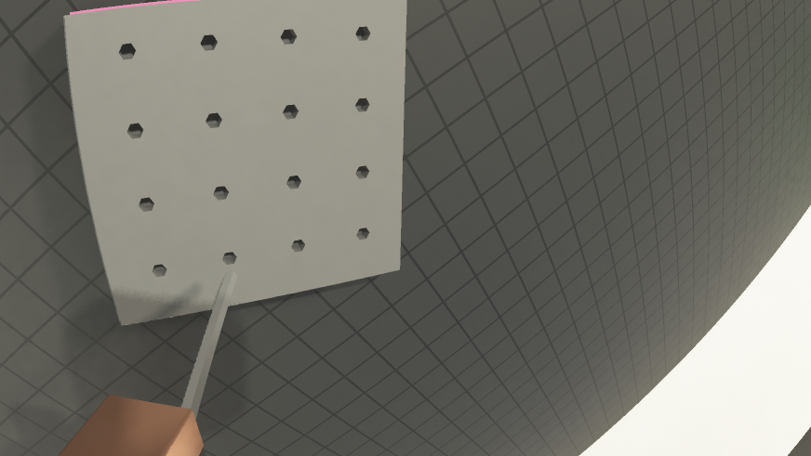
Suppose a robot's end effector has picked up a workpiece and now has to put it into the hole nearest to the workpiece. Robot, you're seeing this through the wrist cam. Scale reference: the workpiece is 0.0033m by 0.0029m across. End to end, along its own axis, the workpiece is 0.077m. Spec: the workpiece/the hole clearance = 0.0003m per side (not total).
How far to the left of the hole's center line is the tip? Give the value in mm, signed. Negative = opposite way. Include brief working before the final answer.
Tip at [231, 275], hole at [229, 258]
Gap along the axis ≈ 8.2 mm
Pushed straight in, it lands at [226, 260]
Its miss has a component of 3.5 px left
Scale that way ≈ 3.76 px/mm
Offset = 3.5 / 3.76 = 0.9 mm
Answer: 0.9
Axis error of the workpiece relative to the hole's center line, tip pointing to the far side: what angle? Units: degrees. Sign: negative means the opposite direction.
6
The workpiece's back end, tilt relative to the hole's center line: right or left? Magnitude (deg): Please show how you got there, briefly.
Tip at [231, 275]
30 mm back along its center line: [207, 347]
If it were straight, that would be at [256, 348]
The difference has a component of 45.1 px left
At about 4.93 px/mm, that's 45.1 / 4.93 = 9.1 mm
Its back end leans asin(9.1 / 30) = 18° that way, so its tip points right
Answer: left, 18 deg
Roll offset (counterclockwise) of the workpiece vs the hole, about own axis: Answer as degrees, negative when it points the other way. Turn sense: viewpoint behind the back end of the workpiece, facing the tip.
0
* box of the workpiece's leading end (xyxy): [225, 270, 237, 280]
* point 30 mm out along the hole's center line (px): [251, 323]
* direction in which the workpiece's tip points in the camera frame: [-0.14, -0.33, 0.93]
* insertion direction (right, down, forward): [-0.45, -0.35, 0.83]
